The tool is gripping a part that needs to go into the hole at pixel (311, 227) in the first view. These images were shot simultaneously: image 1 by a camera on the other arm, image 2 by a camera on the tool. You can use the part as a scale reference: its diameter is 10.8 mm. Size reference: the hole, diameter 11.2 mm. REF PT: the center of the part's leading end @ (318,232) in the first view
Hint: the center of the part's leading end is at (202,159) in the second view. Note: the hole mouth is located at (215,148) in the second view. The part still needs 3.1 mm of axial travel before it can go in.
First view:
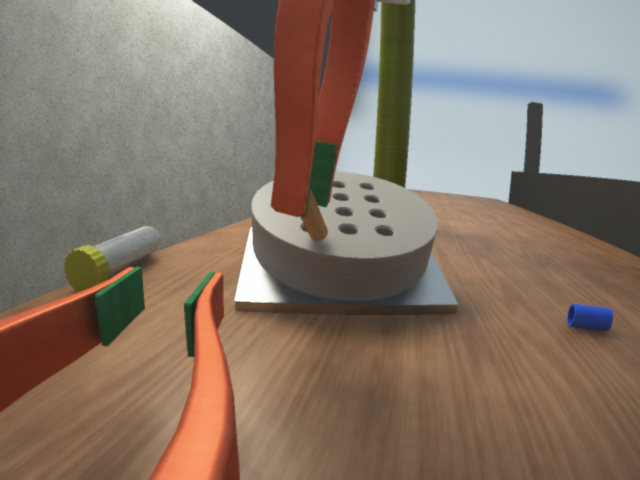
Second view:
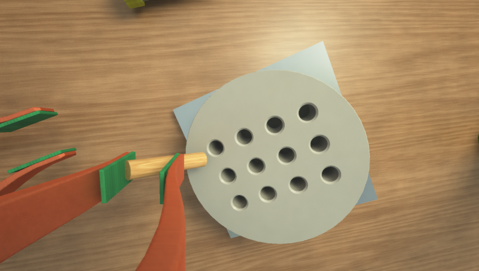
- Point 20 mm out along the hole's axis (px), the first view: (313,197)
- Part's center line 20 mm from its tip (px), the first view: (310,213)
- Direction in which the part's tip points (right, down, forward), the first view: [0.23, 0.48, 0.85]
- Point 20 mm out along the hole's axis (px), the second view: (206,156)
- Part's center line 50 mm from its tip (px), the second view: (128,170)
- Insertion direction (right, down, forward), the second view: [0.16, -0.19, 0.97]
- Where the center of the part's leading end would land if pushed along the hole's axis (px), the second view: (203,158)
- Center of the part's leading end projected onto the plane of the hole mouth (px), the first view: (318,237)
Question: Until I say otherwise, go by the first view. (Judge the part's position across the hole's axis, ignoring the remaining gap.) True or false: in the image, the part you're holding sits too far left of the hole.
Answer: False
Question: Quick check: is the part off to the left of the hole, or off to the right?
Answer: It's off to the right.
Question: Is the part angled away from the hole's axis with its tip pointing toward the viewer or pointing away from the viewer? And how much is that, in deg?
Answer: Away, 30°
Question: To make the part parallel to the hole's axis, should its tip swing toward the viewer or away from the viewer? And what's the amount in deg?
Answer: Toward, 30°
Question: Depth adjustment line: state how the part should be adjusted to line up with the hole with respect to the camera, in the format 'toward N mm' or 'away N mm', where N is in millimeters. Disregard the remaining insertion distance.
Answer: away 11.3 mm
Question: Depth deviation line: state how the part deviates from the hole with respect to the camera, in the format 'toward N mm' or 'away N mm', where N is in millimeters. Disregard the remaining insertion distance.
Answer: toward 11.3 mm
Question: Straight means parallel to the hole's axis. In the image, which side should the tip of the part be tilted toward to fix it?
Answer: Left
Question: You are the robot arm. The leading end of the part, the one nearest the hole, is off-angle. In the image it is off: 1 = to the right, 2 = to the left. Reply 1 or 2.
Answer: 1
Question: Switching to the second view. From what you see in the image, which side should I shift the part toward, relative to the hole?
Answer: The right
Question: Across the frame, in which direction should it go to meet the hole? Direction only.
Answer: right
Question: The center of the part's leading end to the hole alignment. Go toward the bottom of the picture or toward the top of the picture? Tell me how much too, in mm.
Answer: Up, 8.0 mm
